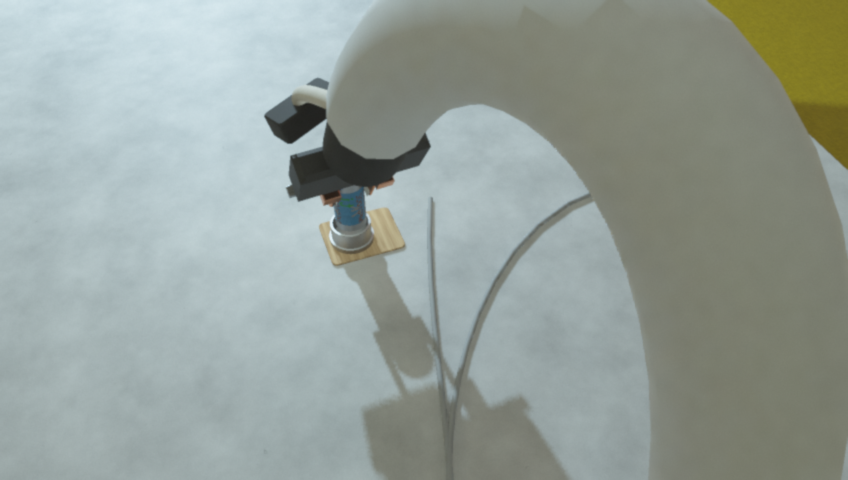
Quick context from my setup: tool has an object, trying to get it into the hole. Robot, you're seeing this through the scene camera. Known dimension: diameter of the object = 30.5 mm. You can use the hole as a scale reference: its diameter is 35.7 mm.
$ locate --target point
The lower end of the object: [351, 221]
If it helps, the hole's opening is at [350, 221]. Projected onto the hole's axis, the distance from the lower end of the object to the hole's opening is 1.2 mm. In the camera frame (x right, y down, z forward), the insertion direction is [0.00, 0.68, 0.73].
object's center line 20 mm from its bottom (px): [349, 206]
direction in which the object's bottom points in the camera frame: [0.00, 0.68, 0.73]
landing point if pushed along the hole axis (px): [351, 222]
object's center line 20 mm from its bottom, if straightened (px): [349, 206]
